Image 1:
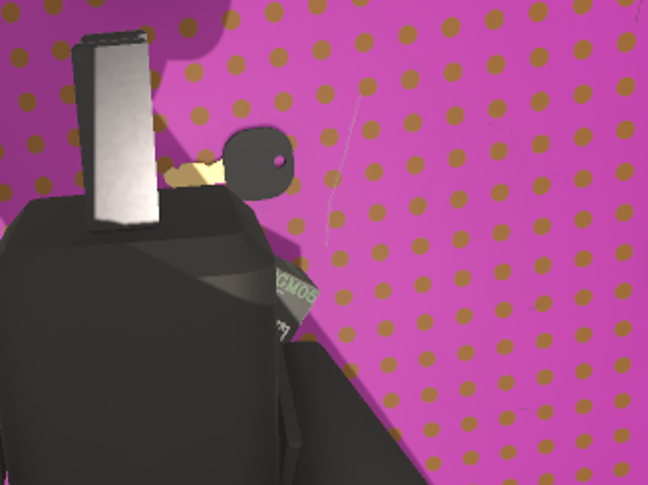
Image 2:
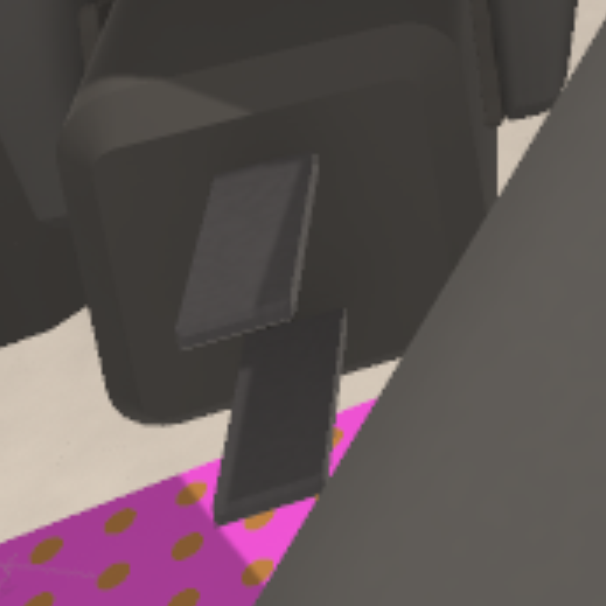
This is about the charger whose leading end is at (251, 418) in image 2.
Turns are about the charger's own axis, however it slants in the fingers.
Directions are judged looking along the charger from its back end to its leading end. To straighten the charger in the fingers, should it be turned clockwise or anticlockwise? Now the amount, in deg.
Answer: 2° clockwise
